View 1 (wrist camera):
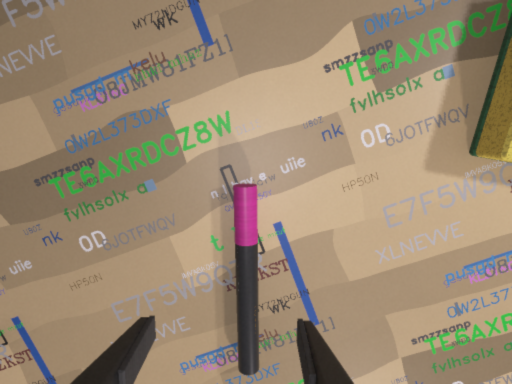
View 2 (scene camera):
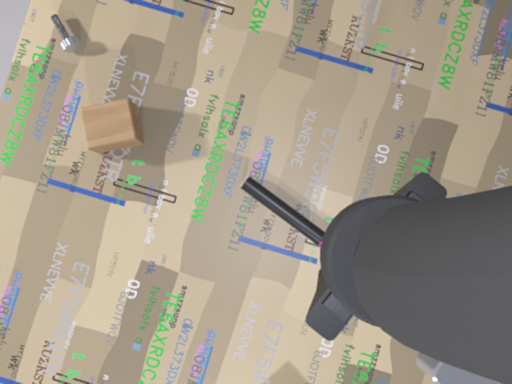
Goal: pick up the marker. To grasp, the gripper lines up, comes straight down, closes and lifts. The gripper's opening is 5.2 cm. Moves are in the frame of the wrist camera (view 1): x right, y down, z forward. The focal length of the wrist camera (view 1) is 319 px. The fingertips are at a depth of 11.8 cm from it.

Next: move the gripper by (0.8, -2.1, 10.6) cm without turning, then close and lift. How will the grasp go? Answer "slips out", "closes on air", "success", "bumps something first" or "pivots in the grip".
success
